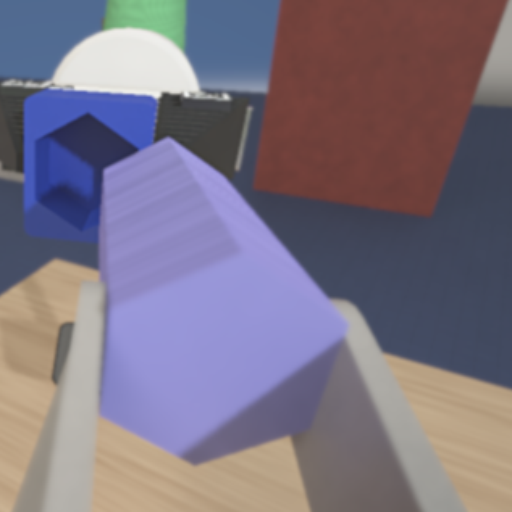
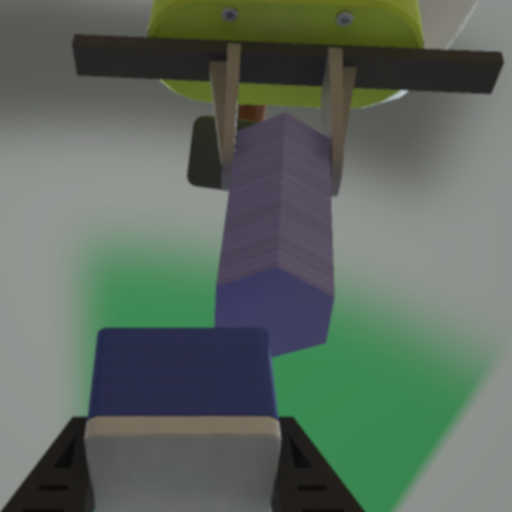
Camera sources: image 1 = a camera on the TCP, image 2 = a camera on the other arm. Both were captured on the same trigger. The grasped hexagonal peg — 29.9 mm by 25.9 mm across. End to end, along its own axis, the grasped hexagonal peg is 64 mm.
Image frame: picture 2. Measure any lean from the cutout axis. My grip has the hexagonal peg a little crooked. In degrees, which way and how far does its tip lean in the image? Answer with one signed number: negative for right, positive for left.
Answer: 7°
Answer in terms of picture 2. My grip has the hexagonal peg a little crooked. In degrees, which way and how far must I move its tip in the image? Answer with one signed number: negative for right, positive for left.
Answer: -7°
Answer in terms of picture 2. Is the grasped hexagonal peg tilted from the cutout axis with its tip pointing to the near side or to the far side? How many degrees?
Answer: 1° to the near side
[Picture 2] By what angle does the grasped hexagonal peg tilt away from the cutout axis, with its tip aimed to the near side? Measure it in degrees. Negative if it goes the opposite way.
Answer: 1
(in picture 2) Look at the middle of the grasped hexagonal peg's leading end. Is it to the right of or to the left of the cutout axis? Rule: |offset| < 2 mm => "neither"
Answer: Right
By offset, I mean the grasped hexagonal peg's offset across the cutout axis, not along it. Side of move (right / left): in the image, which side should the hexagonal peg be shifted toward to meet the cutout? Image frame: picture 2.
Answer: Left
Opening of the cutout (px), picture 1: [84, 175]
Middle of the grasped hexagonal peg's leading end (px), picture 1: [159, 206]
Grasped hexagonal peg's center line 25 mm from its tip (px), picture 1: [173, 248]
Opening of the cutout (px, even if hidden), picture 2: [182, 388]
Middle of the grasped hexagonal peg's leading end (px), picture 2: [272, 315]
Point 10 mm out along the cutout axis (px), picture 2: [182, 351]
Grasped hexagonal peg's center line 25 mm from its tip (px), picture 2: [276, 243]
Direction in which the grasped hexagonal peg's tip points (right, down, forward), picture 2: [-0.13, 0.65, -0.75]
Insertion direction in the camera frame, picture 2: [0.00, 0.66, -0.76]
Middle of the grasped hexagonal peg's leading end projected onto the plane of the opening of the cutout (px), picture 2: [281, 388]
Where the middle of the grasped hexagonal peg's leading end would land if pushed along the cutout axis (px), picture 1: [161, 183]
